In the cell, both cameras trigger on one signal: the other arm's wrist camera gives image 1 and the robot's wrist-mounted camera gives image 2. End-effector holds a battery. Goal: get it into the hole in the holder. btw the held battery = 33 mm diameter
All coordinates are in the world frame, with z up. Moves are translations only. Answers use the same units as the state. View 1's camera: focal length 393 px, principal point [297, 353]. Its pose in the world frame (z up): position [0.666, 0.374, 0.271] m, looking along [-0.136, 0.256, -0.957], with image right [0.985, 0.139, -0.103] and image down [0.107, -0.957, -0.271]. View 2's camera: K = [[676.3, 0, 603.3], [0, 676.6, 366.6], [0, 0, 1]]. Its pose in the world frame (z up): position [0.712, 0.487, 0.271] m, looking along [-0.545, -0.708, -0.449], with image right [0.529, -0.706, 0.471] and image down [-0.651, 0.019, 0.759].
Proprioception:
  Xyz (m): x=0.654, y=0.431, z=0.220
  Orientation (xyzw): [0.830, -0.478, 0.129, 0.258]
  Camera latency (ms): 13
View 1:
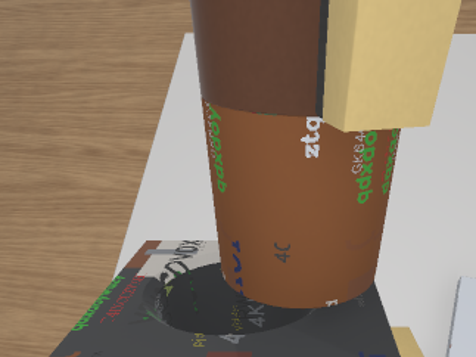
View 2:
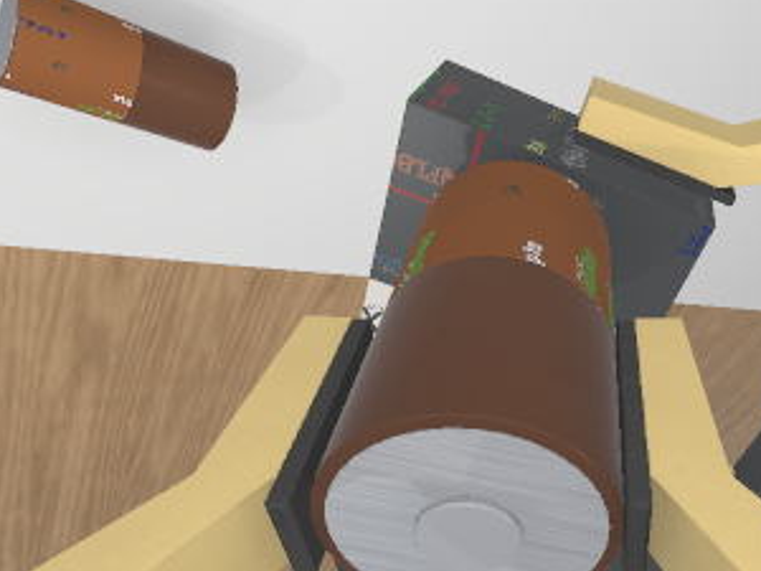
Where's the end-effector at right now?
x=0.654, y=0.431, z=0.220
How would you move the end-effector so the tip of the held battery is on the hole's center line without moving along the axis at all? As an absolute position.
x=0.641, y=0.427, z=0.223
